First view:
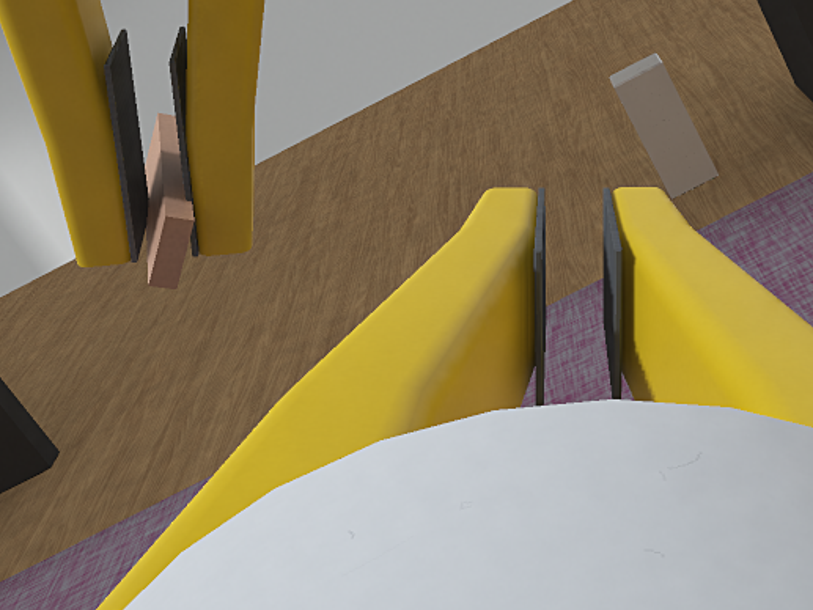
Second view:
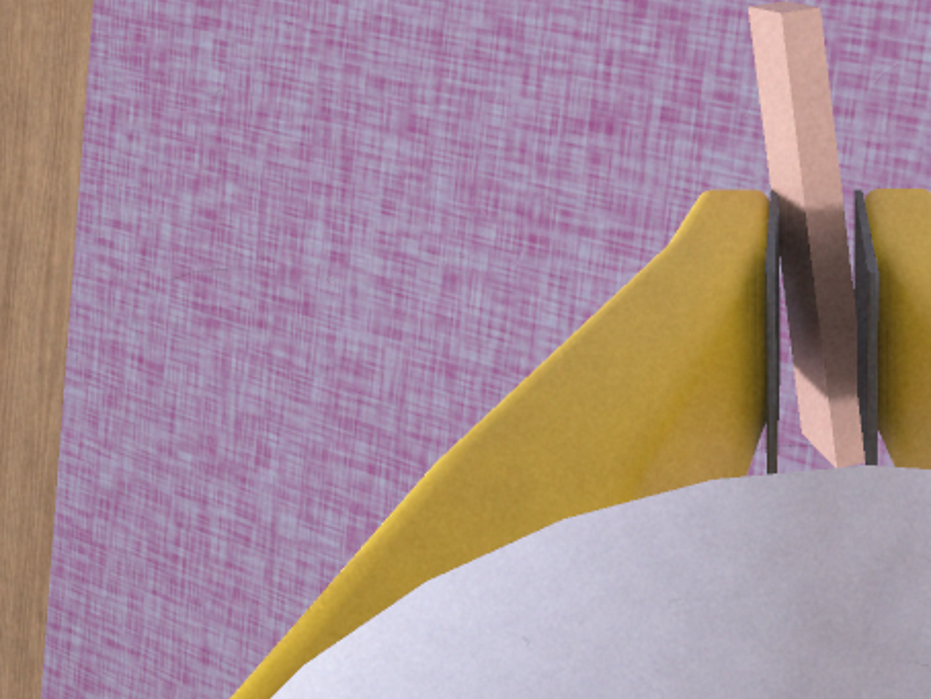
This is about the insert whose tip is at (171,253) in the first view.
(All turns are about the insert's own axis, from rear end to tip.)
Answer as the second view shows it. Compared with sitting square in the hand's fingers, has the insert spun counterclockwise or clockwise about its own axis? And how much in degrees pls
18° counterclockwise
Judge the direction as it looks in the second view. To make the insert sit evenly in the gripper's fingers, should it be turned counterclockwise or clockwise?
clockwise
